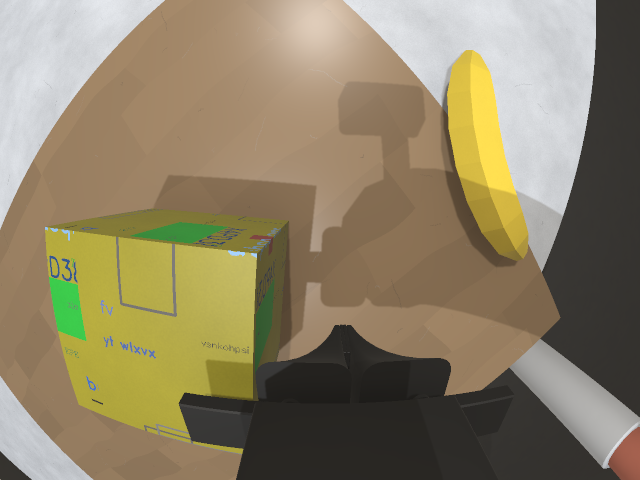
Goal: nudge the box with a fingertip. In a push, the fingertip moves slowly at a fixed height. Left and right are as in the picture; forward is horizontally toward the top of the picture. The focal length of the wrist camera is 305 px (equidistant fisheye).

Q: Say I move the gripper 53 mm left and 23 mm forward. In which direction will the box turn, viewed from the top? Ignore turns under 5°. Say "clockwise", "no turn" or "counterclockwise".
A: counterclockwise

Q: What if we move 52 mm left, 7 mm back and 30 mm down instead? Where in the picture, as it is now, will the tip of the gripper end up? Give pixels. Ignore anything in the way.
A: (240, 321)

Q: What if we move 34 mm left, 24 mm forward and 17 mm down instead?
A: (264, 273)
